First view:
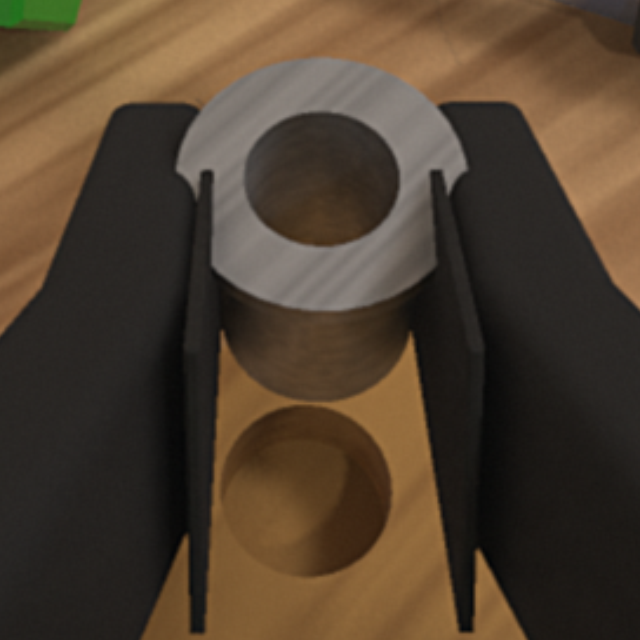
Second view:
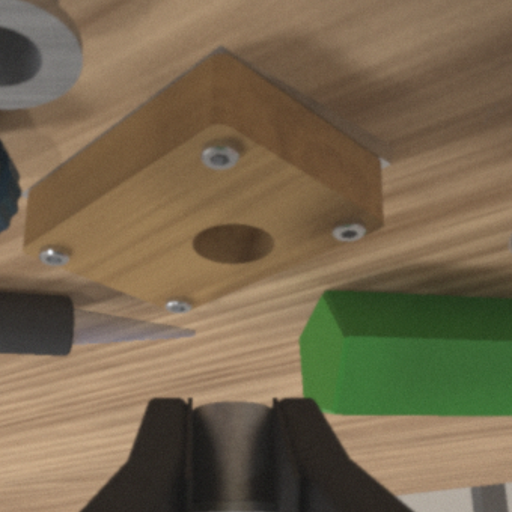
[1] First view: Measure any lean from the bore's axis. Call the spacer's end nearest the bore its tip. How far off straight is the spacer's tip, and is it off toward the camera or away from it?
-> 3°, toward the camera
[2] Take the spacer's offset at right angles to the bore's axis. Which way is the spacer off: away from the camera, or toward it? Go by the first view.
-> away
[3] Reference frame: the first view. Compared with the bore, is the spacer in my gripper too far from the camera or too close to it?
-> It's too far from the camera.
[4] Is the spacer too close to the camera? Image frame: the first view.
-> No.
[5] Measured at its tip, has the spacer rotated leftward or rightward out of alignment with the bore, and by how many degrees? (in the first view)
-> Rightward, 2°
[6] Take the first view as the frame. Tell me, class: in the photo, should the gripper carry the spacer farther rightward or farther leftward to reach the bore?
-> It should carry it farther rightward.
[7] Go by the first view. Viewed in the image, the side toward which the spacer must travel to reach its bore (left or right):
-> Right
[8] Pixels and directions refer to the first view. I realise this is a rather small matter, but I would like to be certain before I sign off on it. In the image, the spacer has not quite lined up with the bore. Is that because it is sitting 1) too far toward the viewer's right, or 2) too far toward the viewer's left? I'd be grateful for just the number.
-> 2
